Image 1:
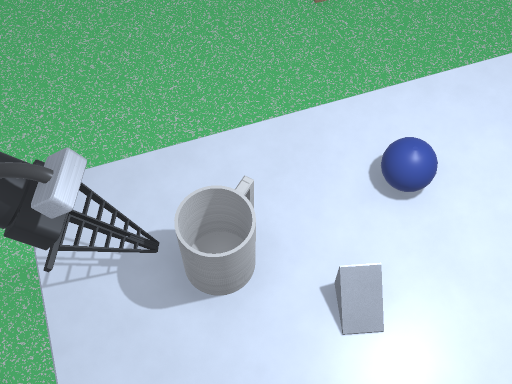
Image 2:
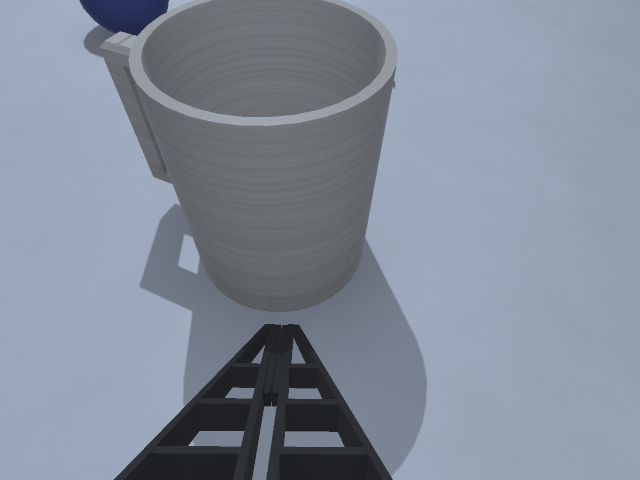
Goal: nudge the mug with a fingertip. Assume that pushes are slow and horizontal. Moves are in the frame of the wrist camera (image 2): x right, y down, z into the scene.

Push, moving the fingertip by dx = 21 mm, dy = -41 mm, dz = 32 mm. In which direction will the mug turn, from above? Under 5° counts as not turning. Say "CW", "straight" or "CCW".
CCW
